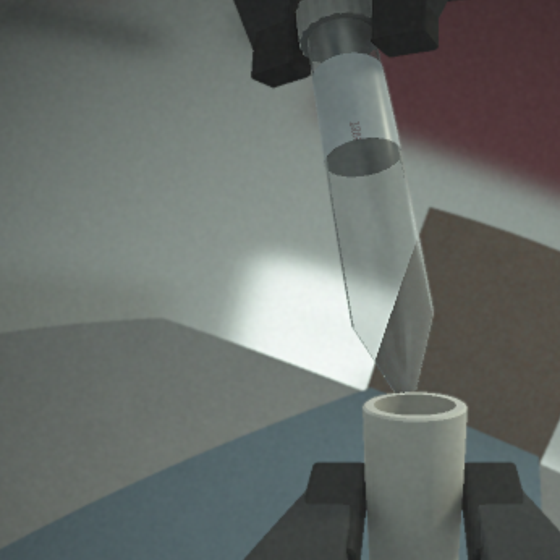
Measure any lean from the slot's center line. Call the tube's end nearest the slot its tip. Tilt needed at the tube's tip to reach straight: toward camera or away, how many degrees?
Away, 15°
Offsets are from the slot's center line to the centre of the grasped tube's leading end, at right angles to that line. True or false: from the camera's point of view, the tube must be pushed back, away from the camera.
True
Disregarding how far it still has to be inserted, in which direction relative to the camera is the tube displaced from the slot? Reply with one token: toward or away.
toward
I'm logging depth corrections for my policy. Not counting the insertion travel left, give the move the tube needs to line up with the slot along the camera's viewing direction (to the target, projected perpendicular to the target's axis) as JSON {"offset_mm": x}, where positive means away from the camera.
{"offset_mm": 8.7}
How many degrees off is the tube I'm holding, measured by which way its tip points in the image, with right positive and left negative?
10°
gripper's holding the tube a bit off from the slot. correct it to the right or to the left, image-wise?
to the right
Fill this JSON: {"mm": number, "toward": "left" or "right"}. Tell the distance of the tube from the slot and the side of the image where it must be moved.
{"mm": 1.4, "toward": "right"}
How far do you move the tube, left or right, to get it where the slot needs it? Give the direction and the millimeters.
1.4 mm right
